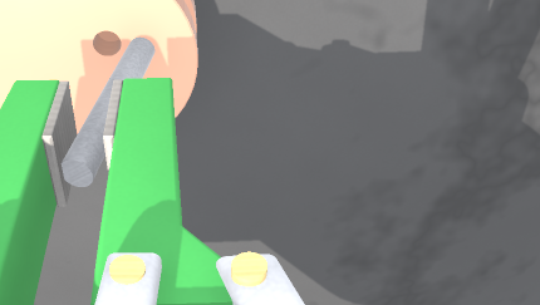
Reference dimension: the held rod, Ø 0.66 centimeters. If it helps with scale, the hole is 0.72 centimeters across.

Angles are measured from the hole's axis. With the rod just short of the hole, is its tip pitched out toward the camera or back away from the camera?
Out toward the camera
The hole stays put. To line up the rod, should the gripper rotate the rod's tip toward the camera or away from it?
Rotate the tip 4° away from the camera.
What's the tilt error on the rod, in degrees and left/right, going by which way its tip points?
11° right
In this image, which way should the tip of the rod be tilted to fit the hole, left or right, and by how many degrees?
Left, 11 degrees
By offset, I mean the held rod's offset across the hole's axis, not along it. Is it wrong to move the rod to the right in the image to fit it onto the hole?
Yes
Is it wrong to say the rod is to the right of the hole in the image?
No
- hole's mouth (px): (107, 43)
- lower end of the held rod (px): (141, 49)
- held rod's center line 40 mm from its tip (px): (86, 153)
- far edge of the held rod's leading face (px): (139, 60)
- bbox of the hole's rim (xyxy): [92, 30, 121, 56]
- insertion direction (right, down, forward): [-0.02, -0.47, 0.88]
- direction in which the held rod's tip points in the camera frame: [0.19, -0.48, 0.85]
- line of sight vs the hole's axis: 29°
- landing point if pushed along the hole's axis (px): (142, 45)
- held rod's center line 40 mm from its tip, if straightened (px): (129, 152)
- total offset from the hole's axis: 8.8 mm
